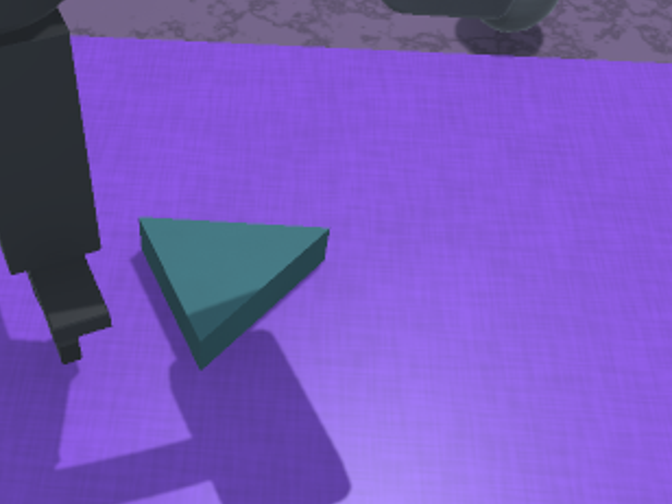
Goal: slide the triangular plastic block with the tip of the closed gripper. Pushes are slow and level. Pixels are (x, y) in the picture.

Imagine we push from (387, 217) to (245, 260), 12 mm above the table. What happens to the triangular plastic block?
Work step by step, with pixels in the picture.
In the picture, it goes mostly left.
The center of mass is at (222, 275). Projected to the push's height, it's at (223, 267).
The push's line passes through the center of mass.
Pushing left, through the center of mass, slides it with almost no turn.
Answer: It slides along with almost no turn.
